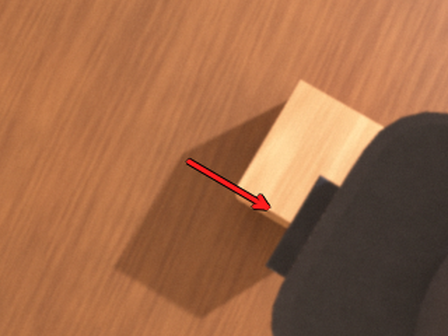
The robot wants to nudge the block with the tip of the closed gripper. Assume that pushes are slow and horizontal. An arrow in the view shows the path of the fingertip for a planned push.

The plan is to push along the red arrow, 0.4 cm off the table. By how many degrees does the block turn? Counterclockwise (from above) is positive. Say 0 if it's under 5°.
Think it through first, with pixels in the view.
The push goes from (188, 161) to (266, 207).
In the view, it goes mostly right.
The center of mass is at (308, 164).
The push's line passes below the center of mass.
Pushing right, below the center of mass, turns it counterclockwise.
Answer: 42
